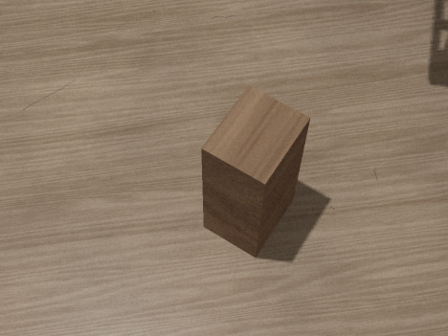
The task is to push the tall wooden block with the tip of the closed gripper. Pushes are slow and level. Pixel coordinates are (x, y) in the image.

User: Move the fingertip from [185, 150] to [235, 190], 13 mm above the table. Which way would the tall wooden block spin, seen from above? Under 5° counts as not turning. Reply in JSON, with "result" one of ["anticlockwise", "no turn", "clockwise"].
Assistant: {"result": "no turn"}
